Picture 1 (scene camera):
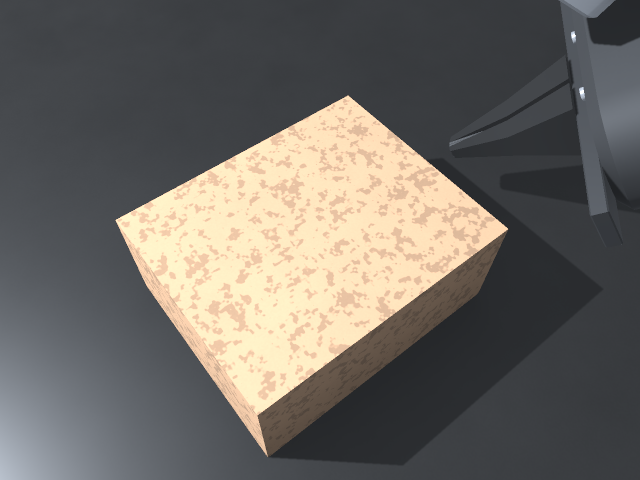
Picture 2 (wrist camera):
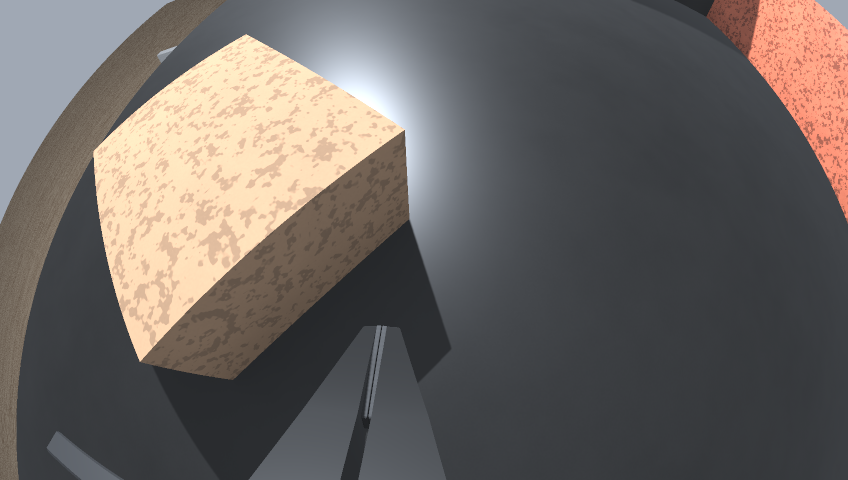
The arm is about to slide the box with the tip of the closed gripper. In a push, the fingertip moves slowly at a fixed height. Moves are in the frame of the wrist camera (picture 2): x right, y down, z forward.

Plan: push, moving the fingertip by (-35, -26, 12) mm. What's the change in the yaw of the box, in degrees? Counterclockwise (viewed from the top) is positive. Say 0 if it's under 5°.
0

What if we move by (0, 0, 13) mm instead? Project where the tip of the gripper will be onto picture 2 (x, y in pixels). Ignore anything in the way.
(387, 320)
